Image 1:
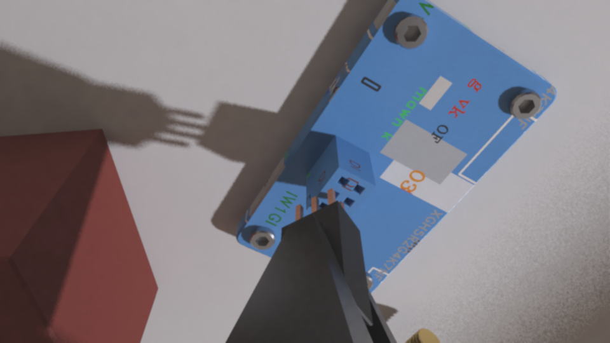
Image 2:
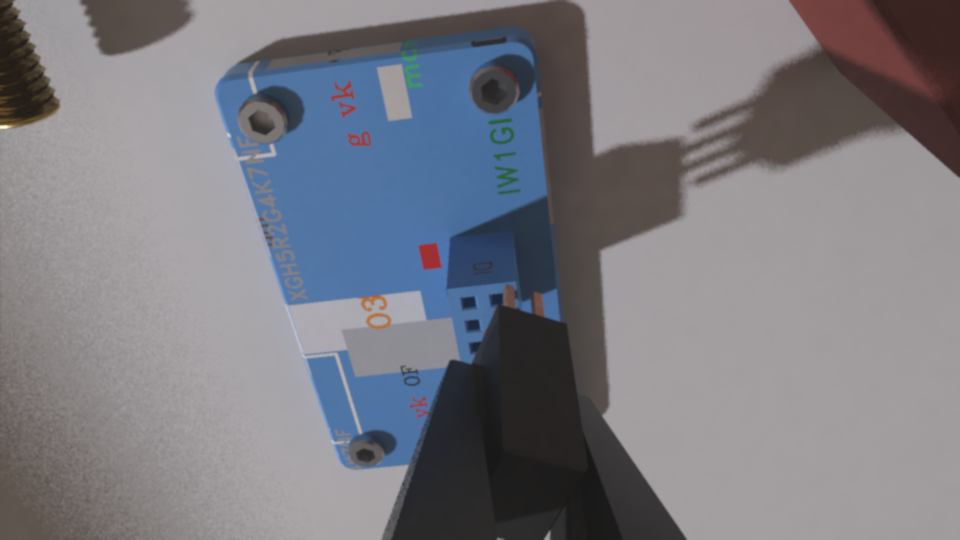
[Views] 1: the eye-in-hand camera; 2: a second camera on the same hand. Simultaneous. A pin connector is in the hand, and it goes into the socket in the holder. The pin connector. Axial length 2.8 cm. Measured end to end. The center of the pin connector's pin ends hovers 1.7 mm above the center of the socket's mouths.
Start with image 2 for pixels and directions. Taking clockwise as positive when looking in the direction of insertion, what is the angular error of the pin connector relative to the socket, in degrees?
27°
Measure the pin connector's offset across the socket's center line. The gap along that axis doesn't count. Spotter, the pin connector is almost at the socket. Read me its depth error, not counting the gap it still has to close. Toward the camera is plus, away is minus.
+2.6 mm
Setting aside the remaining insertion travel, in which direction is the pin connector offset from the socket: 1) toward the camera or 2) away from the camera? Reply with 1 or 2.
1
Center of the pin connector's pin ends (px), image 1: (319, 205)
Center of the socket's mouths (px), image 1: (340, 198)
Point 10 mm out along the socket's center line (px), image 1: (343, 232)
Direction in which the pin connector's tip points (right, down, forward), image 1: [0.00, -0.55, 0.83]
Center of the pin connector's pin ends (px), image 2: (511, 314)
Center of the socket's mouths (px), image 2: (487, 324)
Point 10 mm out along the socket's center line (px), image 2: (488, 377)
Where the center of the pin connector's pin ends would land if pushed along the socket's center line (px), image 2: (511, 306)
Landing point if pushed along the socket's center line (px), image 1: (319, 199)
